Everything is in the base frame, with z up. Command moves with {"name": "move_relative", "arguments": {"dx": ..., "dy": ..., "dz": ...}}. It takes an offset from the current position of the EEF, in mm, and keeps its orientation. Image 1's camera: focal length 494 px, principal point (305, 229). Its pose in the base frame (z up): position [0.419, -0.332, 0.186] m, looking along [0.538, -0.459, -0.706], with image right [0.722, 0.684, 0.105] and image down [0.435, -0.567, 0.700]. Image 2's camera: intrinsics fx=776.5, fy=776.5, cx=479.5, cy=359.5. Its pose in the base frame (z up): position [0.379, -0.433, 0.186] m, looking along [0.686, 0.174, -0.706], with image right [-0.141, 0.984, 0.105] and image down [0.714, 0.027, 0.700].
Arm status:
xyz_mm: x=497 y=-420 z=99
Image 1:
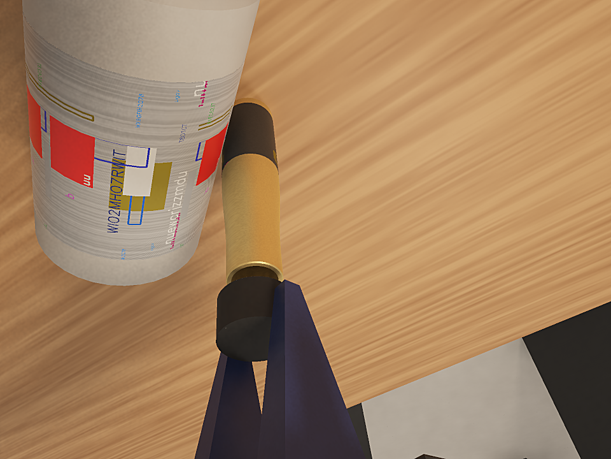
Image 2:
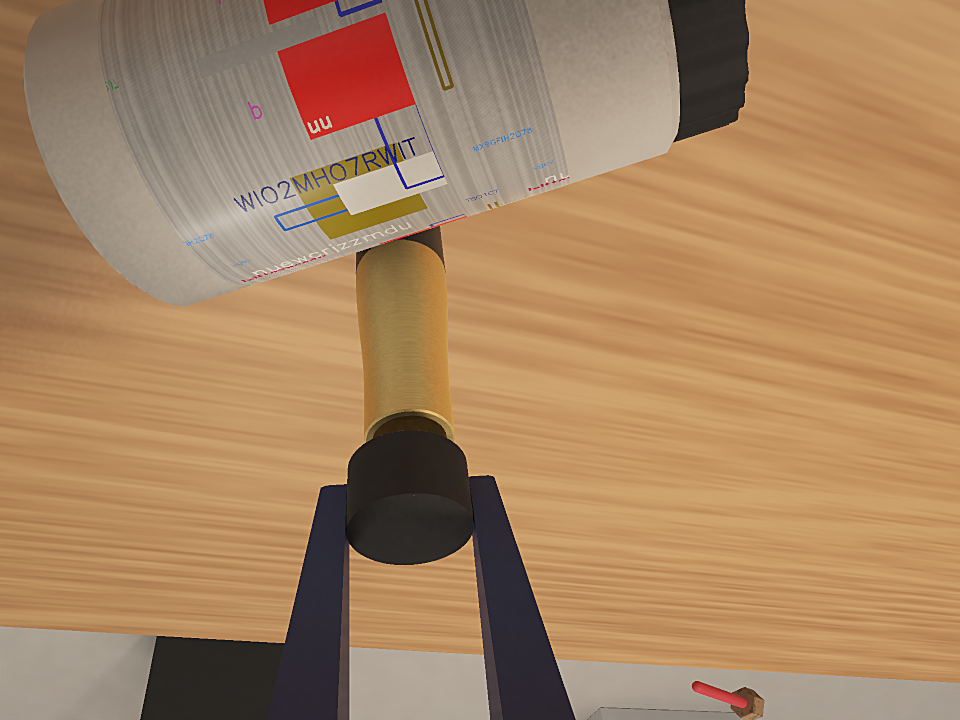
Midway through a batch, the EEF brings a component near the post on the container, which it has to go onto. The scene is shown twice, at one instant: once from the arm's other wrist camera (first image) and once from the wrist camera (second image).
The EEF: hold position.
{"name": "move_relative", "arguments": {"dx": 0, "dy": 0, "dz": 0}}
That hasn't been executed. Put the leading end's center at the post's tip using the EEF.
{"name": "move_relative", "arguments": {"dx": 0, "dy": 1, "dz": -6}}
